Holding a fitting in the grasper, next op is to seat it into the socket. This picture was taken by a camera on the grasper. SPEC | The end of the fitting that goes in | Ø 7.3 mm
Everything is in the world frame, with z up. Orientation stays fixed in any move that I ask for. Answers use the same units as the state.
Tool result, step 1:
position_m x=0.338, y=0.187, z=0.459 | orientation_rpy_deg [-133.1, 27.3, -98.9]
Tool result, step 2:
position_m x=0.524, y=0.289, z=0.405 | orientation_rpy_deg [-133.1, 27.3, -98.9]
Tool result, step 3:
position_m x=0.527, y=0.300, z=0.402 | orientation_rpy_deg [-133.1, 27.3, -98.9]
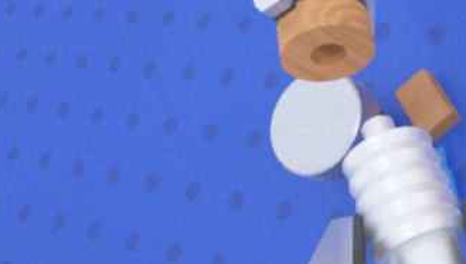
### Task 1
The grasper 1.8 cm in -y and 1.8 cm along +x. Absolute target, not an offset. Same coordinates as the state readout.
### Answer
x=0.545, y=0.282, z=0.402

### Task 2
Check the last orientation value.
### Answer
[-133.1, 27.3, -98.9]
